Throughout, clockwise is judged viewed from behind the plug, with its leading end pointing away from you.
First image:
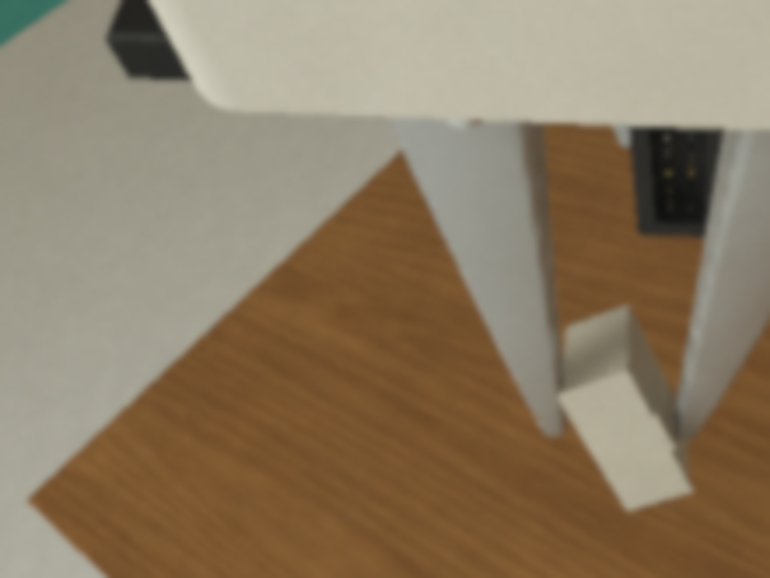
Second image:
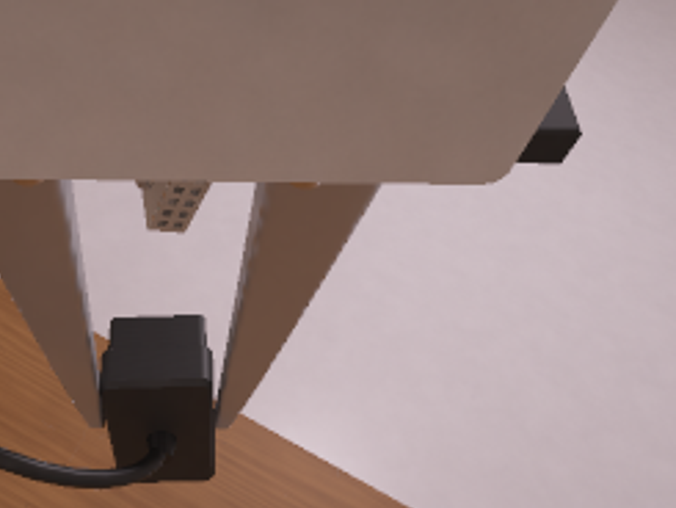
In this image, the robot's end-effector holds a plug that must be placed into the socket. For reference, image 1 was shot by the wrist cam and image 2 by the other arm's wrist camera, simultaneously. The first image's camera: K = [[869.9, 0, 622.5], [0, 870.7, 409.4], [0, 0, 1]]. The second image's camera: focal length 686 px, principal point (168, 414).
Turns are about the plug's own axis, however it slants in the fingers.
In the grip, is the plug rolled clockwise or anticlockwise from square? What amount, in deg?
anticlockwise, 25°
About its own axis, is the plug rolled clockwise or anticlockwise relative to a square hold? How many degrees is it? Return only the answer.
anticlockwise, 25°
